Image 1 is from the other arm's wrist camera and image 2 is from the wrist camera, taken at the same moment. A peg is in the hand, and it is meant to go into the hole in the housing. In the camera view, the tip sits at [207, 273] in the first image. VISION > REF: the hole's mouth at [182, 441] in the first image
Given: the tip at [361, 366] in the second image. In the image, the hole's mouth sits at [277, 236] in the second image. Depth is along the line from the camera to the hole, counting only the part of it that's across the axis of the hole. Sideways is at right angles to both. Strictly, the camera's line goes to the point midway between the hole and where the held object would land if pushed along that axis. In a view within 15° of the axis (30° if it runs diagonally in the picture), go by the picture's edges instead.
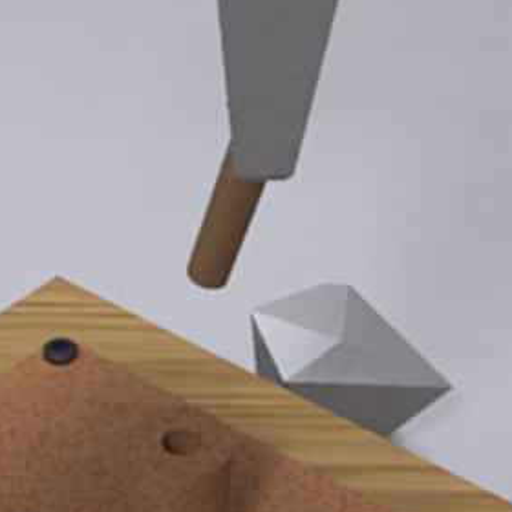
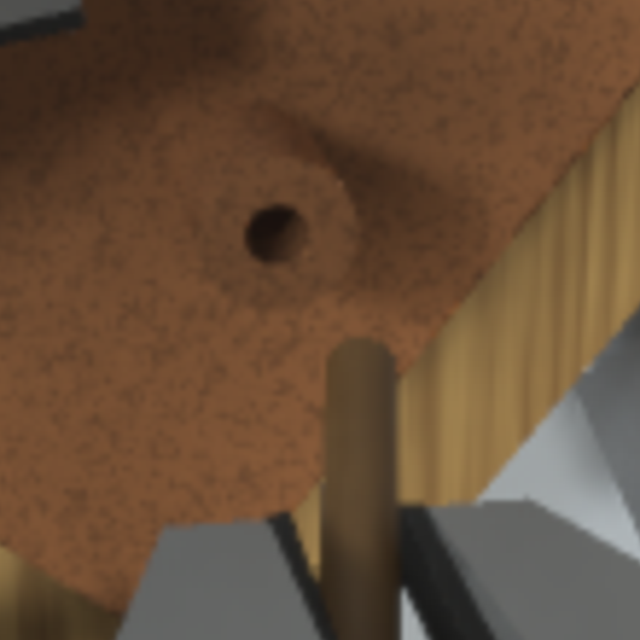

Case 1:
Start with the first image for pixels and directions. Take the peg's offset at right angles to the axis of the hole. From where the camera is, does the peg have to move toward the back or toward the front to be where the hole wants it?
front
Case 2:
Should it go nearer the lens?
Yes
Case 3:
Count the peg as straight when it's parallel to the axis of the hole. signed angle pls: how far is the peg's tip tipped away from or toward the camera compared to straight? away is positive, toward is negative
+10°
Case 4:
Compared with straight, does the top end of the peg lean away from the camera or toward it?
toward
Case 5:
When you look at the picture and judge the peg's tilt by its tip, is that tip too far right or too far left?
The tip is too far left.
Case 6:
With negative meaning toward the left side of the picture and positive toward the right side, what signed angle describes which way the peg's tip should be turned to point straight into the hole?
+13°
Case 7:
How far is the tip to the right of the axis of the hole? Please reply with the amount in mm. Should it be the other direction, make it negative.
2.8
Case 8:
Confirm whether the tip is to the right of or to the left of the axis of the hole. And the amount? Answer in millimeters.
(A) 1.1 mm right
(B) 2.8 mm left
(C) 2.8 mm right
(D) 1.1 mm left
C
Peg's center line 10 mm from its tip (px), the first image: [228, 215]
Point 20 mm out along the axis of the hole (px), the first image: [184, 330]
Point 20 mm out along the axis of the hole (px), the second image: [312, 306]
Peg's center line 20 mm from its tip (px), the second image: [359, 522]
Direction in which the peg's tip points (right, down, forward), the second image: [0.09, -0.57, 0.81]
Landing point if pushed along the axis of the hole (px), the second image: [307, 263]
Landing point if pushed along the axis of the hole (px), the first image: [201, 428]
